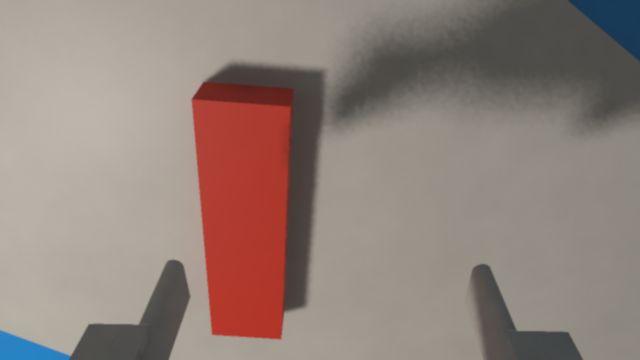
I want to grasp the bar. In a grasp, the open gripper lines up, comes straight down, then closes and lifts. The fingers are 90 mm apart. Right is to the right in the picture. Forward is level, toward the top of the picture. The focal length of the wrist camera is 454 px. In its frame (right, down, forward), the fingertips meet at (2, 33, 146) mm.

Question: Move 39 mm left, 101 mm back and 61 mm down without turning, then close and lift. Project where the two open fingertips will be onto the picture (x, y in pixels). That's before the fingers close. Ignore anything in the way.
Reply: (176, 330) and (337, 333)

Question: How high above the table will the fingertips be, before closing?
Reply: 9 mm

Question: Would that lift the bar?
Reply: No
